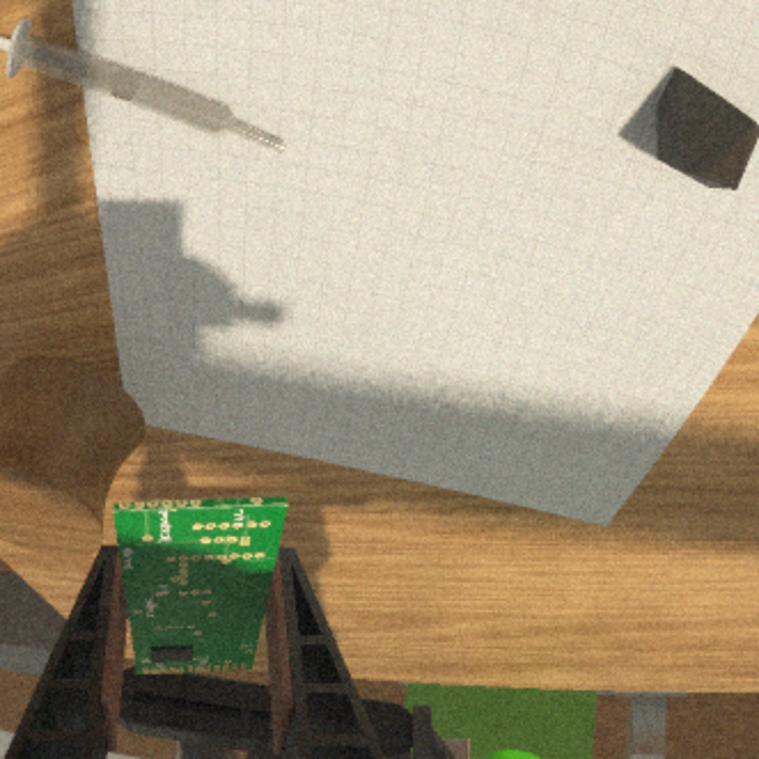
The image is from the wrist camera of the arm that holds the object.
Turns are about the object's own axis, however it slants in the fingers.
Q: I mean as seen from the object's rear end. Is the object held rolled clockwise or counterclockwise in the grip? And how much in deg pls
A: 4 degrees counterclockwise

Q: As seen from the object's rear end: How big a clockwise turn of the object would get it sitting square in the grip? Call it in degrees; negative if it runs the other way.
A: 4

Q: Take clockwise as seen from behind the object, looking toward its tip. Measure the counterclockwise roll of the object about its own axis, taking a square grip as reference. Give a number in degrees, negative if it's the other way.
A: 4
